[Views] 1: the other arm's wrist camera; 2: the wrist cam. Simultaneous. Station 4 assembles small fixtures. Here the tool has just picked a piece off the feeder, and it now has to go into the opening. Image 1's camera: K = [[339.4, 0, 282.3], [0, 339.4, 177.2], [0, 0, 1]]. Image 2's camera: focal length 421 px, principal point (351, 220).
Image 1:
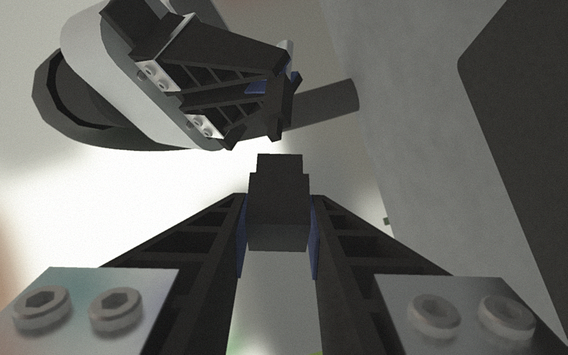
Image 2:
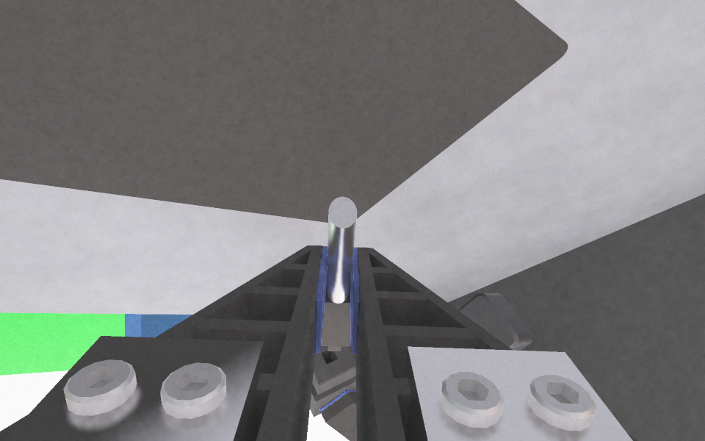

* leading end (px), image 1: (274, 138)
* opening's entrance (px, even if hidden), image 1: (279, 166)
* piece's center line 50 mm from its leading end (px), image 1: (284, 51)
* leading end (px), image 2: (334, 345)
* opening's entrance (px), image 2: (329, 355)
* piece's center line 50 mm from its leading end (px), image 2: (342, 225)
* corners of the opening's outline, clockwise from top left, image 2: (320, 353), (332, 347), (338, 358), (326, 364)
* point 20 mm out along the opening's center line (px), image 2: (334, 325)
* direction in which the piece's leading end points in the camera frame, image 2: [-0.06, 0.67, 0.74]
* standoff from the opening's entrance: 12 mm
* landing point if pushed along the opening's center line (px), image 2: (331, 362)
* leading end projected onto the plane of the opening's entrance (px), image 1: (272, 167)

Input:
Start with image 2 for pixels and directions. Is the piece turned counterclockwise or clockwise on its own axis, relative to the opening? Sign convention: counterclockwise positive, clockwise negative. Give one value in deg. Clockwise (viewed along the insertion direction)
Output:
-28

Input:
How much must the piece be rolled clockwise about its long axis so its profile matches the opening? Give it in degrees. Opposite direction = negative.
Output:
-28

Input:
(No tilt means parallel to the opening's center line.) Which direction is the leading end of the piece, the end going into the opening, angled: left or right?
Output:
right

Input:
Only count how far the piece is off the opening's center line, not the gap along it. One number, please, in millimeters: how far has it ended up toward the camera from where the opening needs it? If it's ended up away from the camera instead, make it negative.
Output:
+2 mm

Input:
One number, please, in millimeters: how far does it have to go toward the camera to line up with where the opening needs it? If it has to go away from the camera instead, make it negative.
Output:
-2 mm

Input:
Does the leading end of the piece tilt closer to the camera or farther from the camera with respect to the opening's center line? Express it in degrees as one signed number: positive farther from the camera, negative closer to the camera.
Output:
-2
